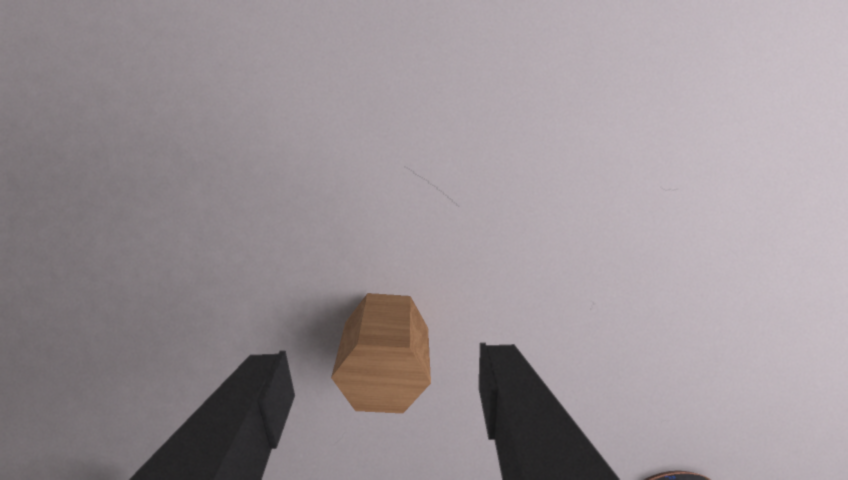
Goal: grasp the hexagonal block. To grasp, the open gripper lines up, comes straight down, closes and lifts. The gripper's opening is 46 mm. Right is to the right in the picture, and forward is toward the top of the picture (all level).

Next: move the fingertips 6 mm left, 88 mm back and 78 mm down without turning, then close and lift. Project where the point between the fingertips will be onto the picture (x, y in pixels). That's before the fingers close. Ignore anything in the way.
(389, 396)

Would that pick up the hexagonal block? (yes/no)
no

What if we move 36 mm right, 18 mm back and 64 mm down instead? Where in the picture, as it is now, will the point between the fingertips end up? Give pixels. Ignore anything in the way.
(485, 292)

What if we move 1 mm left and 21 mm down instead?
(387, 319)

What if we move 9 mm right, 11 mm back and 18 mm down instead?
(421, 355)

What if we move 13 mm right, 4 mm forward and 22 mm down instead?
(434, 306)
